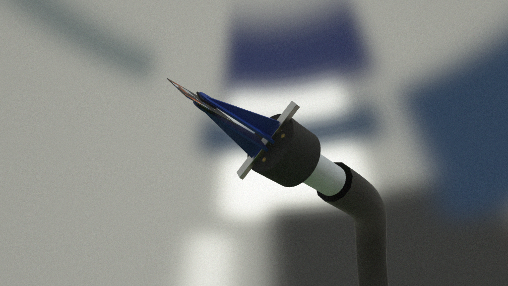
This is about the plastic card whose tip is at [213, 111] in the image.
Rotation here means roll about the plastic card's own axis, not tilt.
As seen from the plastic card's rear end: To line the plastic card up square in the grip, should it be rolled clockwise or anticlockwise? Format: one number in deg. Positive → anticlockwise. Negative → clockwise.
2
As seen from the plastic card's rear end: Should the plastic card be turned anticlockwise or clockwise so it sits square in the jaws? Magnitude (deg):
anticlockwise, 2°
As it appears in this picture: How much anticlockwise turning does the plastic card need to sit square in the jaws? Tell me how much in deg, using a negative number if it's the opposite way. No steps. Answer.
-2
